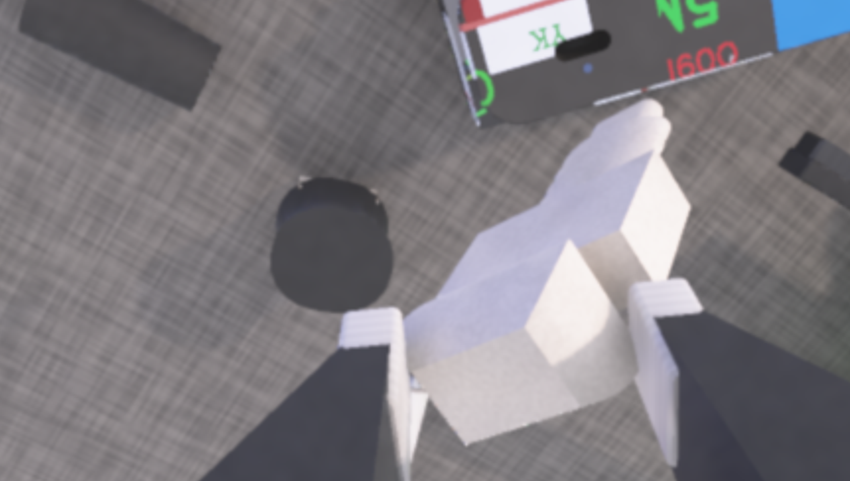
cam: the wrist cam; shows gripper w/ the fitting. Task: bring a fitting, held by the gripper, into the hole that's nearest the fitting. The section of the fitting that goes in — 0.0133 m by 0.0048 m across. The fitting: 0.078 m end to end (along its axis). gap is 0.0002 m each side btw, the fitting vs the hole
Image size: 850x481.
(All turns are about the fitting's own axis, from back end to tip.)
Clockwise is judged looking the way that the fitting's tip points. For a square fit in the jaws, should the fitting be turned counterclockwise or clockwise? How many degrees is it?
31° clockwise
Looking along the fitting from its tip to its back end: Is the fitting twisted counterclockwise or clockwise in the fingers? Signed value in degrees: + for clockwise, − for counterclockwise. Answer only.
31
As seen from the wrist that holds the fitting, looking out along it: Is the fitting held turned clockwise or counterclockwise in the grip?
Counterclockwise
